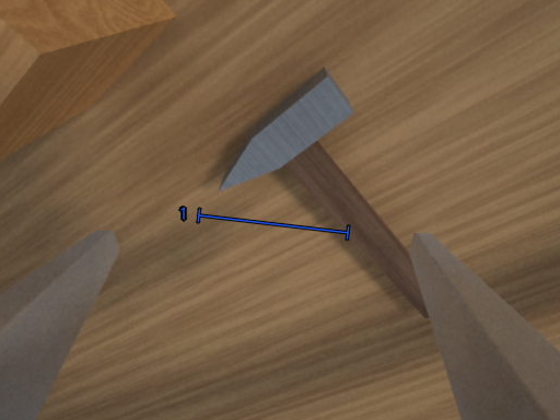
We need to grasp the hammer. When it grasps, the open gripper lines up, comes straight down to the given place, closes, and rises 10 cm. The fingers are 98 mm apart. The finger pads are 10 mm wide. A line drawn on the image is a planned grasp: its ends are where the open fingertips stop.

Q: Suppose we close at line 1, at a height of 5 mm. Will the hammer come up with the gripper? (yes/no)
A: no
